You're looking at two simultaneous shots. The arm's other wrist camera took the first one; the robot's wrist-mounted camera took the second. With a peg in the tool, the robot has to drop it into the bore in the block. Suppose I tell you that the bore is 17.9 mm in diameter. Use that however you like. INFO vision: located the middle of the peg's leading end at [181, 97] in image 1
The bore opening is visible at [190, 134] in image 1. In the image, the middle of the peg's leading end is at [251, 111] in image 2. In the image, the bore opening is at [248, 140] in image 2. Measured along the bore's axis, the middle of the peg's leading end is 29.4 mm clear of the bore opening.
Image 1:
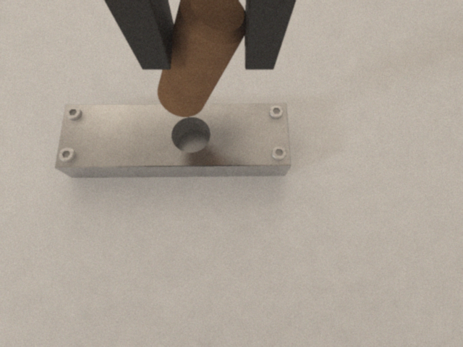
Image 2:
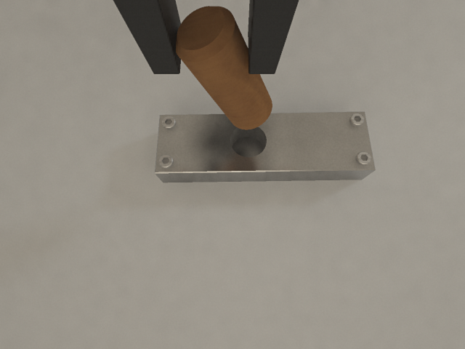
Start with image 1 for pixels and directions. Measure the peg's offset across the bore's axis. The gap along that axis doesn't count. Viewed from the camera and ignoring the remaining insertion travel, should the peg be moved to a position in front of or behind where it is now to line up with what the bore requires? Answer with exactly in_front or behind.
in_front
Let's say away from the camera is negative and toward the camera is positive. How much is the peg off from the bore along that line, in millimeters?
-1 mm
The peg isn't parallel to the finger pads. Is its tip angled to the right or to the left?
left
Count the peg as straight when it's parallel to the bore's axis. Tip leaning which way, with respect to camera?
Away from the camera.
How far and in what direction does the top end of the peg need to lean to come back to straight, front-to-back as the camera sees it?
6° away from the camera
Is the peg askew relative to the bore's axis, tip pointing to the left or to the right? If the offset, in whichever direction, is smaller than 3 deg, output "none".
left
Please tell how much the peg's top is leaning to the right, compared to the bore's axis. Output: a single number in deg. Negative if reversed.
19
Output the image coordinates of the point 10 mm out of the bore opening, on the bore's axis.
[188, 124]
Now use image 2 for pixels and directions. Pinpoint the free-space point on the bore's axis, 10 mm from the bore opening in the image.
[249, 131]
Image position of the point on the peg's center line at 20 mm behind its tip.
[233, 81]
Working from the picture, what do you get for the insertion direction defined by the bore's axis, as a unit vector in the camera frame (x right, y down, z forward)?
[0.01, 0.33, 0.95]
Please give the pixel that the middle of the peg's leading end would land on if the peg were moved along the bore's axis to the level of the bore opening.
[249, 142]
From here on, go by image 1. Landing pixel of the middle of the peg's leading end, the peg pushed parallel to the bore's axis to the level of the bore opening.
[190, 132]
